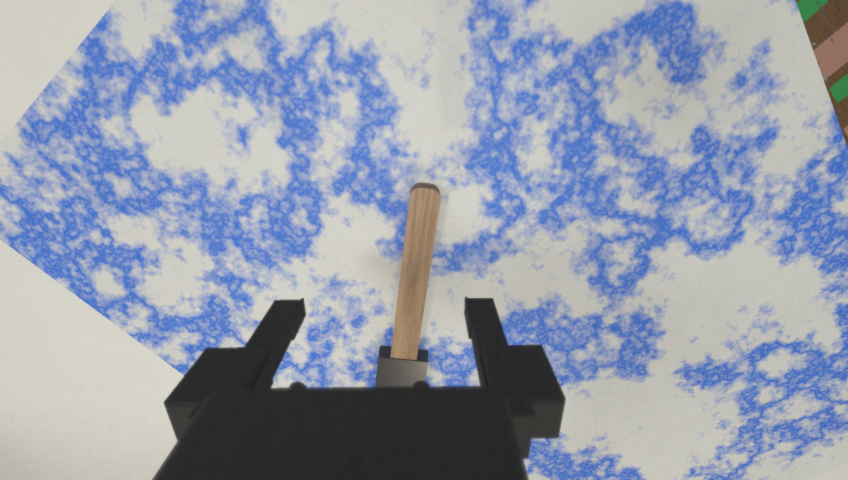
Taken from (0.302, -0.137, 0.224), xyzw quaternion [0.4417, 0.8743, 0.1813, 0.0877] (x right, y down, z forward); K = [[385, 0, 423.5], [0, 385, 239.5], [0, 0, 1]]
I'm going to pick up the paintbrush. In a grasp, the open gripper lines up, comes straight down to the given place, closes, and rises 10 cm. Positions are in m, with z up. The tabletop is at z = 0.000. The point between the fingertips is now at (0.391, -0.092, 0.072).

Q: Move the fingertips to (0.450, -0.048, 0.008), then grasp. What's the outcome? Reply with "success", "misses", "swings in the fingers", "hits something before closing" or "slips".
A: success

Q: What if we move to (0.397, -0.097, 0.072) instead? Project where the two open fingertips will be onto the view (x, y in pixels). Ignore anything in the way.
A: (289, 309) and (447, 308)

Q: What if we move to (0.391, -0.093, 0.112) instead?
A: (272, 364) and (473, 362)

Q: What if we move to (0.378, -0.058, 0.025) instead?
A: (389, 275) and (515, 274)

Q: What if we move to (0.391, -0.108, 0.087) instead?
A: (260, 307) and (438, 306)
